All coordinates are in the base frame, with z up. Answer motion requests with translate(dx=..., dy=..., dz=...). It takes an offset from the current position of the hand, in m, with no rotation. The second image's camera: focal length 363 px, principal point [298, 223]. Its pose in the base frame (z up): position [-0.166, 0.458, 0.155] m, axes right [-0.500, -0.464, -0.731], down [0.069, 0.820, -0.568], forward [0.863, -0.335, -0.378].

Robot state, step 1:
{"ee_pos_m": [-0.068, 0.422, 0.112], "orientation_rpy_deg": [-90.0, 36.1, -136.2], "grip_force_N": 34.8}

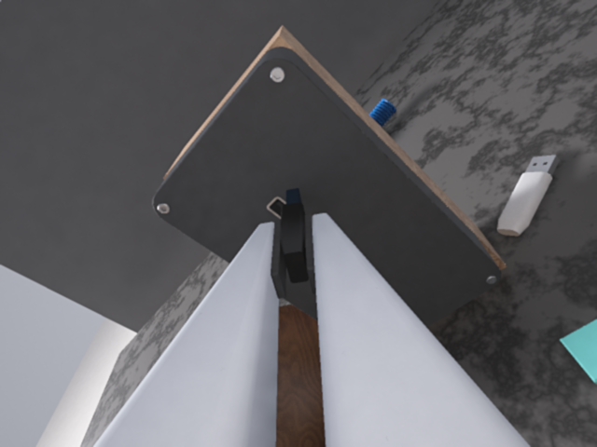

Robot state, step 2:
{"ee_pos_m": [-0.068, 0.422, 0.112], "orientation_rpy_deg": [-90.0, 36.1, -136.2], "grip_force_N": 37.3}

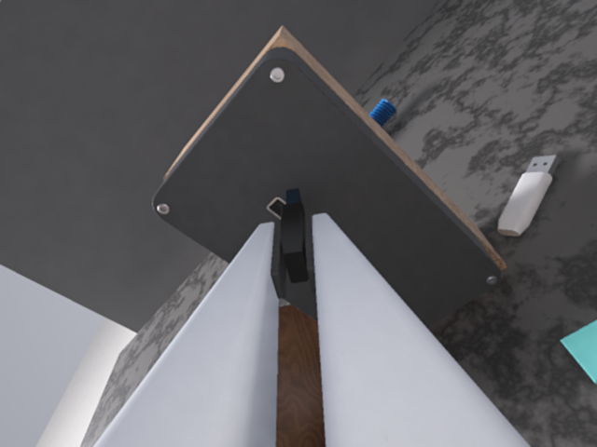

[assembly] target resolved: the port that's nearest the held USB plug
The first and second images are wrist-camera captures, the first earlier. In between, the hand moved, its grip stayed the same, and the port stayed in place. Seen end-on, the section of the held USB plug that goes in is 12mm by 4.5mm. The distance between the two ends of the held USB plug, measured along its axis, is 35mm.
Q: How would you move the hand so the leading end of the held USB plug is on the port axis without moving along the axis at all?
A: translate(dx=0.005, dy=0.004, dz=-0.001)
